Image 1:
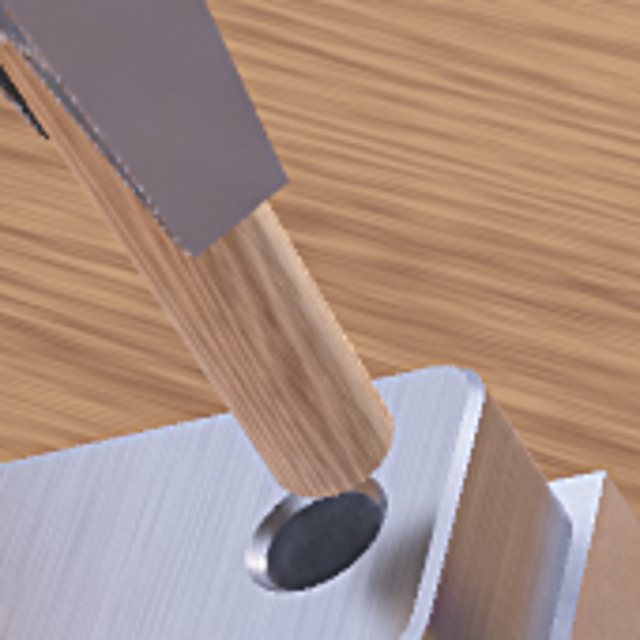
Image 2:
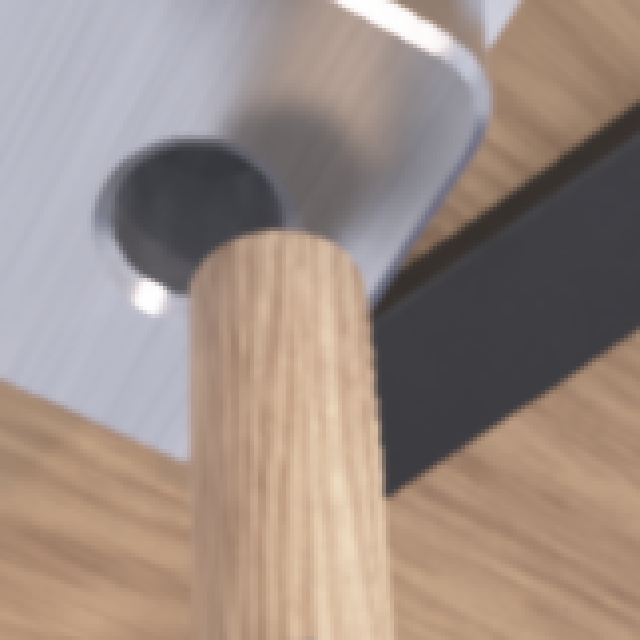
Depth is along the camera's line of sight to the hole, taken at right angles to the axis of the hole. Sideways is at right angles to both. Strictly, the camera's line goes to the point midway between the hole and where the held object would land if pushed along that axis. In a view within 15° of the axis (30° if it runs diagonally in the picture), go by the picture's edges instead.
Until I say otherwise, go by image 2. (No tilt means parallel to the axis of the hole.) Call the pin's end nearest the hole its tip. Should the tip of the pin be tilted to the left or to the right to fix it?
The tip should be tilted to the right.
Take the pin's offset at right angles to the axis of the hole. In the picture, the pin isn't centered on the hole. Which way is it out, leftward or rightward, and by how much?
Rightward, 7.0 mm
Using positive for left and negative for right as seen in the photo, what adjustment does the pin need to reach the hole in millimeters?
+7.0 mm
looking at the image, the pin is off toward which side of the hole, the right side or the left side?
the right side
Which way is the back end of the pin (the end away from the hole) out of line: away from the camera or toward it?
Away from the camera
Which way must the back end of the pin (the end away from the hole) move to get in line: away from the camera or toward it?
Toward it
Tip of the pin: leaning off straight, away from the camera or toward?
Toward
